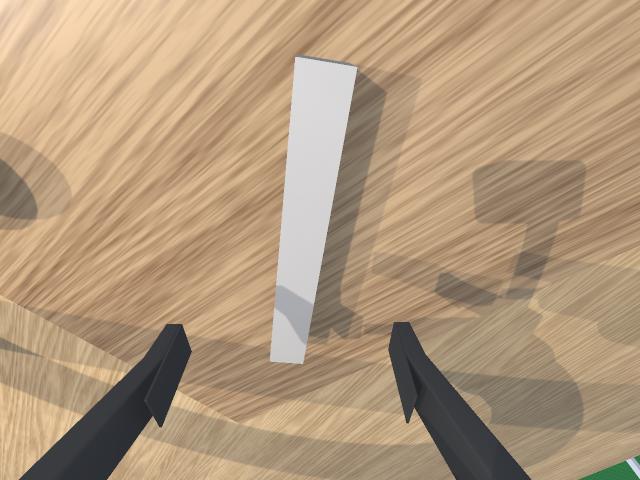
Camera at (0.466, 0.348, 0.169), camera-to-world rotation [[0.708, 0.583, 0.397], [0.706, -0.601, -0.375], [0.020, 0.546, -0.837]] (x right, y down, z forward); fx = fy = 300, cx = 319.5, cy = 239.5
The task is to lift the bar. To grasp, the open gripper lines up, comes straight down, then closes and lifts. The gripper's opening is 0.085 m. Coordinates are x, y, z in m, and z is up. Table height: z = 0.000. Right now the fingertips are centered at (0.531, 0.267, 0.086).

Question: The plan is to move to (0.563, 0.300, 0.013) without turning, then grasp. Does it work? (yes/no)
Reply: no

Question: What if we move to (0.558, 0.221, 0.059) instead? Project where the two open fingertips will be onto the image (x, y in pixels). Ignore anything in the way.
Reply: (201, 359) and (346, 358)

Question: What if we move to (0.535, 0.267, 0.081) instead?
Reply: (198, 333) and (393, 331)
